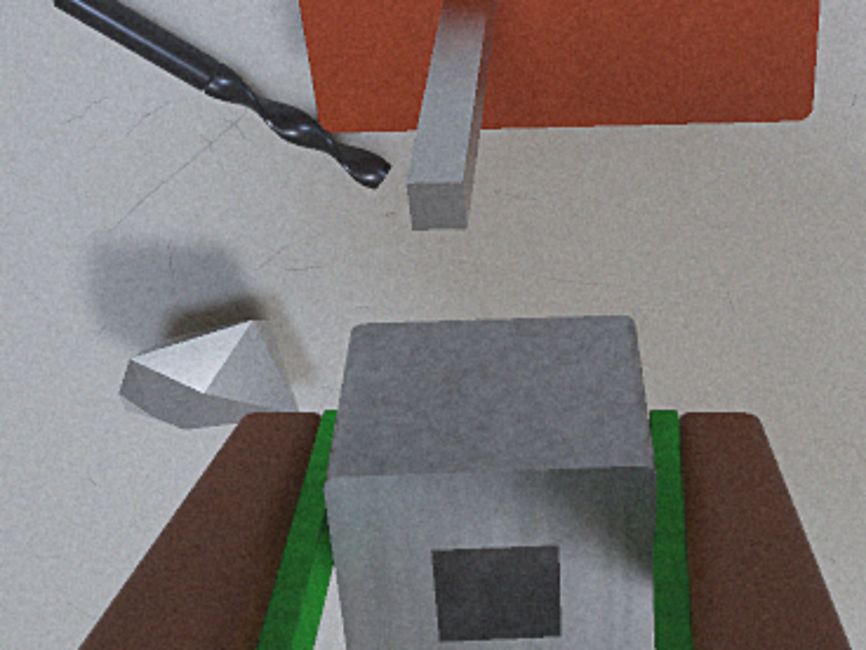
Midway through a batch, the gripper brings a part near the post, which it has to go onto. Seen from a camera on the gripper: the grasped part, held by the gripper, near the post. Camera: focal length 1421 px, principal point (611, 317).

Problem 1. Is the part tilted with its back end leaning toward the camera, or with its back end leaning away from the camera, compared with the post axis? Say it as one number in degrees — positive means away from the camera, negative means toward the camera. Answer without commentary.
-5
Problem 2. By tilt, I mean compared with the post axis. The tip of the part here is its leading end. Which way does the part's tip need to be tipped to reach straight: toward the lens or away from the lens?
Toward the lens, by 5°.
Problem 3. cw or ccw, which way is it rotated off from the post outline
cw
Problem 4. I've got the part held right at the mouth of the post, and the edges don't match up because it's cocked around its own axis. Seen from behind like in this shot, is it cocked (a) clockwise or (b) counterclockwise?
a
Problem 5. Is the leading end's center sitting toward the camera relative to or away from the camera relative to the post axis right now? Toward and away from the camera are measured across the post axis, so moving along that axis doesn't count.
toward
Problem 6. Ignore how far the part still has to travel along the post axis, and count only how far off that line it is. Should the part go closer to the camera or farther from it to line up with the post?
Farther
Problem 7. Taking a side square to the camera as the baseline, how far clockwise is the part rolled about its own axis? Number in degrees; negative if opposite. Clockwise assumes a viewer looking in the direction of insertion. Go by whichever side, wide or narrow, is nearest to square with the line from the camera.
-3
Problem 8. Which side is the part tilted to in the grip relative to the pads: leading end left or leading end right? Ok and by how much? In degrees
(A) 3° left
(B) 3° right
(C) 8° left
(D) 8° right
A
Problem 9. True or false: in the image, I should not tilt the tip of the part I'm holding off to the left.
True
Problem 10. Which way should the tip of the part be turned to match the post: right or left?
Right
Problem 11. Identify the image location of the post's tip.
(437, 206)
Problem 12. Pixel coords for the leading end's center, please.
(499, 431)
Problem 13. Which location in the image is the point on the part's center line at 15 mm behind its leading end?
(498, 553)
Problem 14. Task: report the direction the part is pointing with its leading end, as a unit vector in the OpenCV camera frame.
[-0.06, -0.54, 0.84]
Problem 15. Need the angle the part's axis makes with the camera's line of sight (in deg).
37°
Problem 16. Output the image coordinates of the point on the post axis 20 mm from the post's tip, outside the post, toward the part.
(419, 311)
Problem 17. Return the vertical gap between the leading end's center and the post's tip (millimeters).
48.5 mm
